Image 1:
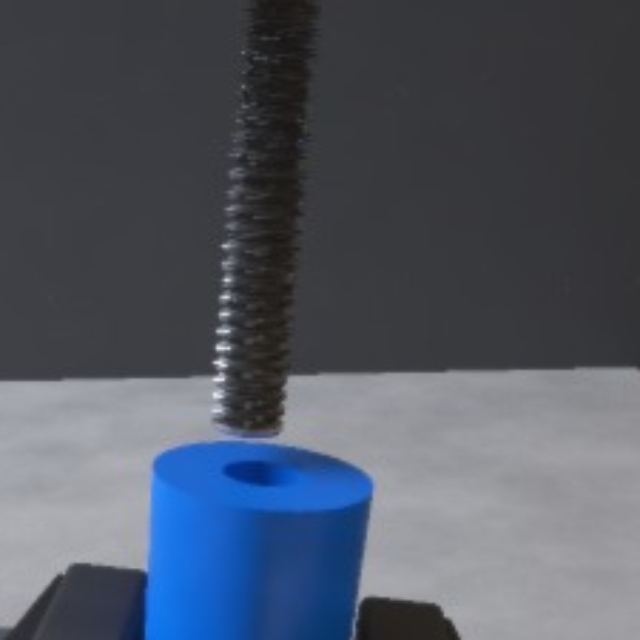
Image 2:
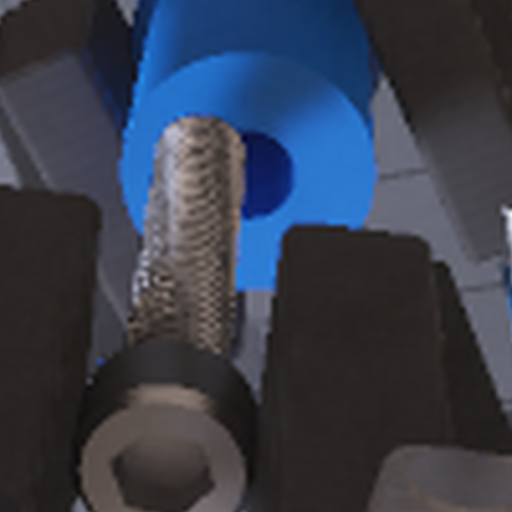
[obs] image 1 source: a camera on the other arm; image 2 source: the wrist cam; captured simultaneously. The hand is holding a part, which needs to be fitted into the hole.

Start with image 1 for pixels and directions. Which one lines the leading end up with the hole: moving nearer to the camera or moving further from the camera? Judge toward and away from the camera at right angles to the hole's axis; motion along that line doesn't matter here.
Nearer
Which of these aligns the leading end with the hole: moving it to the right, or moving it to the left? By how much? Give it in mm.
2 mm right
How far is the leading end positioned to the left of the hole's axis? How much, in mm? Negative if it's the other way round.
2
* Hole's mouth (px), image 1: [263, 473]
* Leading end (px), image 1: [246, 428]
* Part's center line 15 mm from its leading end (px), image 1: [264, 223]
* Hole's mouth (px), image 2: [248, 175]
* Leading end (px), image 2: [200, 152]
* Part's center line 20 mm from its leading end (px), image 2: [185, 283]
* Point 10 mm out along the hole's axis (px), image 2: [243, 236]
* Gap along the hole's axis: 2 mm
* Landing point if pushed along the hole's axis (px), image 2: [202, 139]
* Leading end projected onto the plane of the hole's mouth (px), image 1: [244, 457]
